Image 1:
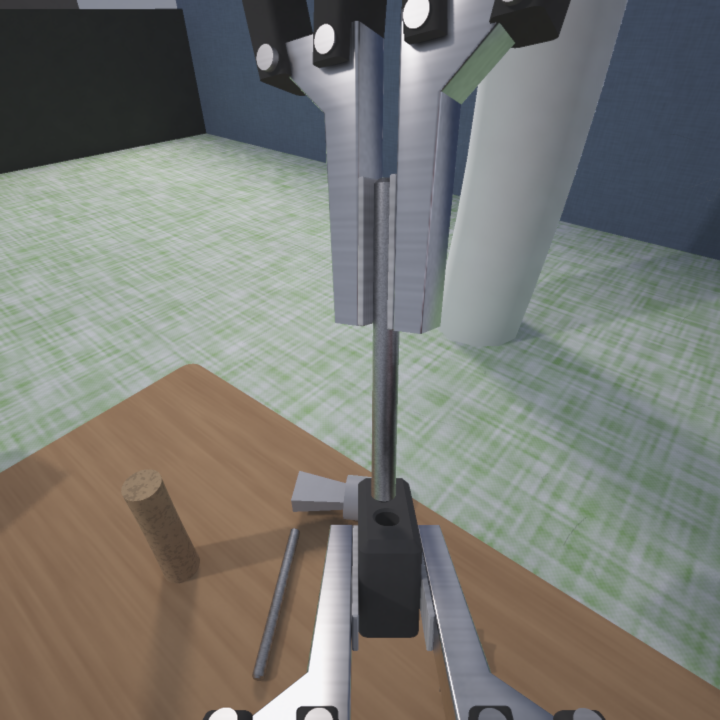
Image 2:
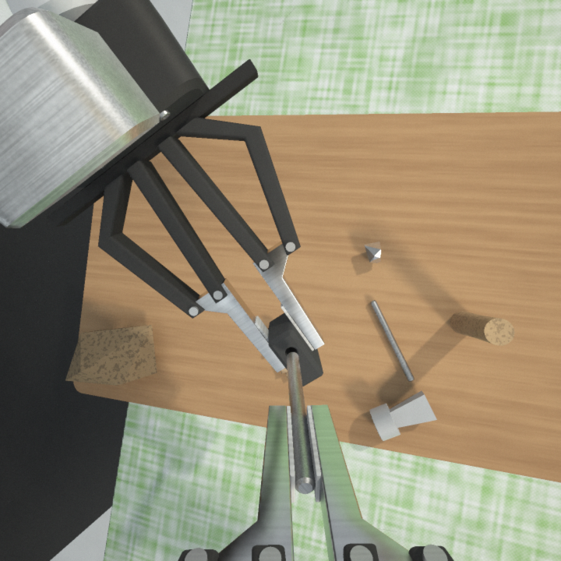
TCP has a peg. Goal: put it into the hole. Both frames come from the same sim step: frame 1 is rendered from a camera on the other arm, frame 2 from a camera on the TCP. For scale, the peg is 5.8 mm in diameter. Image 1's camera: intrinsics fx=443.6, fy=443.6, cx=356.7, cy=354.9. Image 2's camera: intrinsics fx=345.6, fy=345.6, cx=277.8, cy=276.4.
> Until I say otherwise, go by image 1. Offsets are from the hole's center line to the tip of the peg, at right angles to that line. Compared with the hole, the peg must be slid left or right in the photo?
Right
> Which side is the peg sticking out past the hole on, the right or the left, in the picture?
left
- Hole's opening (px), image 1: (387, 516)
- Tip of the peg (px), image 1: (383, 497)
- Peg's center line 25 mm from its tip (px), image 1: (385, 399)
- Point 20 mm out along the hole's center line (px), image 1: (388, 442)
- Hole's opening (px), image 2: (291, 353)
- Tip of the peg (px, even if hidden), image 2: (292, 356)
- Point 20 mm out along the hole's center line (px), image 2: (293, 376)
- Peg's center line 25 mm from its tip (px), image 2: (295, 387)
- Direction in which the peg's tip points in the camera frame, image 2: [-0.01, -0.28, 0.96]
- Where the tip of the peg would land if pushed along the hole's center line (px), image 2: (291, 350)
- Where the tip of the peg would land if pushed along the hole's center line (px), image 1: (382, 519)
